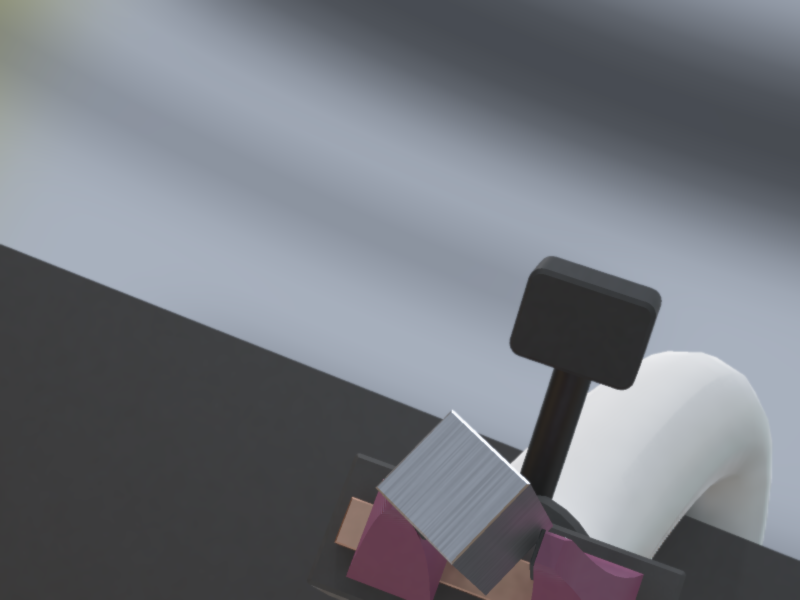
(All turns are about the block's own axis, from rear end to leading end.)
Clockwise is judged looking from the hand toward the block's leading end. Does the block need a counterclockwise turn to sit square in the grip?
no
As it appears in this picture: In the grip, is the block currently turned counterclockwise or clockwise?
clockwise
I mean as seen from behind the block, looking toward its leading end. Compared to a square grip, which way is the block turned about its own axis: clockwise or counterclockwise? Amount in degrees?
counterclockwise, 25°
